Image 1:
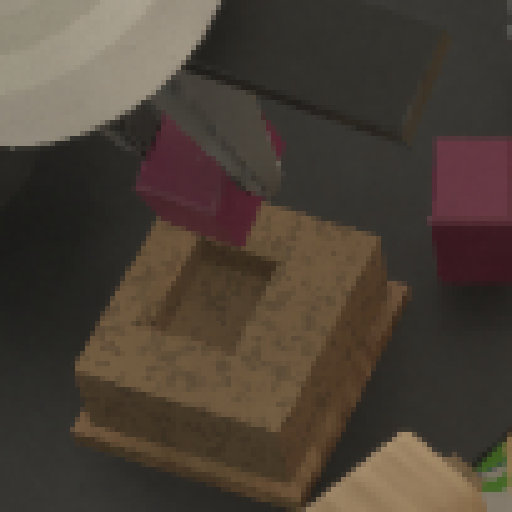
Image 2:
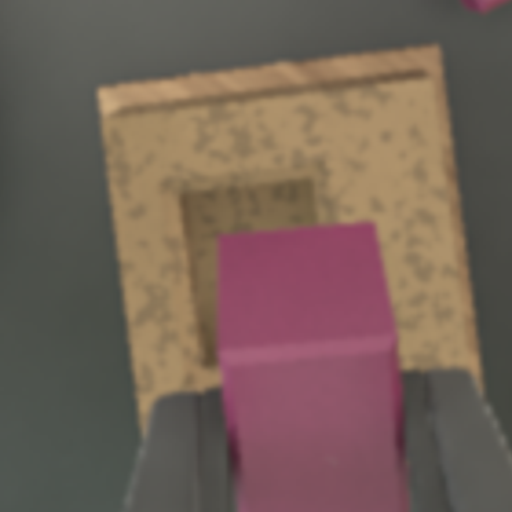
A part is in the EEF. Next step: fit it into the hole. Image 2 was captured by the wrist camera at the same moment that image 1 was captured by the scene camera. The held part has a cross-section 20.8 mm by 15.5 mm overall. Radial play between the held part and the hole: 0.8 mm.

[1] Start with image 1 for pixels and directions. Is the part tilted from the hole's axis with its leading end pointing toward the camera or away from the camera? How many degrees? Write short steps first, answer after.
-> Leading end at (226, 185)
20 mm back along its center line: (195, 147)
If it were straight, that would be at (209, 112)
The difference has a component of 26.5 px toward the camera
At about 4.49 px/mm, that's 26.5 / 4.49 = 5.9 mm
Its rear end leans asin(5.9 / 20) = 17° that way, so its leading end points away from the camera
So: away, 17°
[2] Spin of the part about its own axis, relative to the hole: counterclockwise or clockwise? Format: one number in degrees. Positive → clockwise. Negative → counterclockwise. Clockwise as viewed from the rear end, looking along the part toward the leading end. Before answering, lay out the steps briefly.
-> Across its leading end, its midline runs from (206, 233) to (245, 137)
Matched to the hole, that would run from (208, 233) to (243, 136)
So it's rolled about 2° clockwise
So: 2
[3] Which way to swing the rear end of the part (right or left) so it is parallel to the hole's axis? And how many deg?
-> right, 11°
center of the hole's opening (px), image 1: (213, 288)
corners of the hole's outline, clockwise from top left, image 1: (196, 230), (278, 255), (230, 346), (146, 321)
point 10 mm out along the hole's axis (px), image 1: (205, 255)
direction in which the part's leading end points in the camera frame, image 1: [0.09, 0.14, 0.99]
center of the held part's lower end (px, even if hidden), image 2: (304, 311)
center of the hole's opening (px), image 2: (256, 276)
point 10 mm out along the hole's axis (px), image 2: (252, 295)
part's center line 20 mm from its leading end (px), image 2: (317, 439)
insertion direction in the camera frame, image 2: [0.05, -0.03, 1.00]
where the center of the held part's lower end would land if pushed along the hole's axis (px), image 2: (306, 251)
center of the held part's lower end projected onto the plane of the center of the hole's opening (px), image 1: (250, 288)
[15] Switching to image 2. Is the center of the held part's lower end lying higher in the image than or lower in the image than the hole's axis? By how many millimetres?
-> higher, 3.2 mm
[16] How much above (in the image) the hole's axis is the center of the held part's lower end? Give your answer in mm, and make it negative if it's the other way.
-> 3.2
